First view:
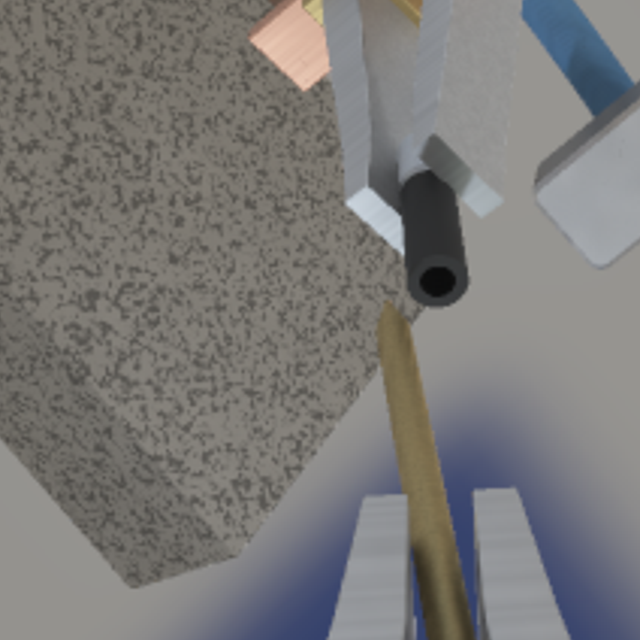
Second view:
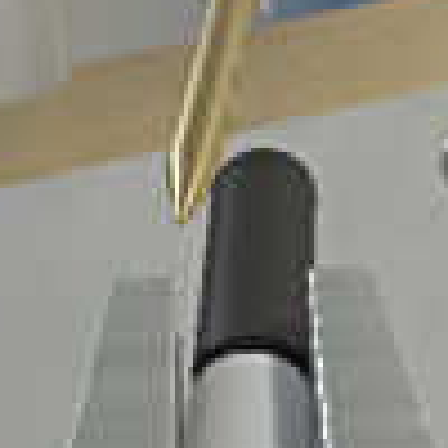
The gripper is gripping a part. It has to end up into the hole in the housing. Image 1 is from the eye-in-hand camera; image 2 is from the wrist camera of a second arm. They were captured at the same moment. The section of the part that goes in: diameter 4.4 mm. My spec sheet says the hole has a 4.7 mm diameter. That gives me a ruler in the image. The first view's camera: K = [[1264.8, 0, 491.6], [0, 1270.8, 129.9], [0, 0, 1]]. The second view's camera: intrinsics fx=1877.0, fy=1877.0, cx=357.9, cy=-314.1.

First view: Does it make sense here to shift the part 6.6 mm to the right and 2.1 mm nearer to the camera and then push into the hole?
No. Tilt the part's tail end 4.6° to the left, pivoting on its tip. Then make that move, and slide it straight in.
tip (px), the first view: (387, 301)
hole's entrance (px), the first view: (437, 281)
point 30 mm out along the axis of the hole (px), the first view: (454, 438)
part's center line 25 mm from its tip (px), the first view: (411, 426)
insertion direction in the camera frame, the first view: [-0.10, -0.45, 0.89]
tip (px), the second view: (180, 222)
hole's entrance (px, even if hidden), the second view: (264, 194)
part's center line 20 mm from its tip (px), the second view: (213, 82)
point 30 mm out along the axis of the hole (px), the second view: (275, 12)
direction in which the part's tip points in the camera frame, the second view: [-0.06, 0.33, -0.94]
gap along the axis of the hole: 0.3 mm
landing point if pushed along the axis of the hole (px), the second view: (179, 224)
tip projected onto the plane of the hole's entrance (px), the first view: (387, 300)
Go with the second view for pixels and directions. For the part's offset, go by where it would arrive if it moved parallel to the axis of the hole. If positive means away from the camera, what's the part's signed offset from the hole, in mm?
+3.2 mm
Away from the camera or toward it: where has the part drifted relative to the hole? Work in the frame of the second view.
Away from it
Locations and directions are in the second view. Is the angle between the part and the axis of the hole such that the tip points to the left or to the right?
left
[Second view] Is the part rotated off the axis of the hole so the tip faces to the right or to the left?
left
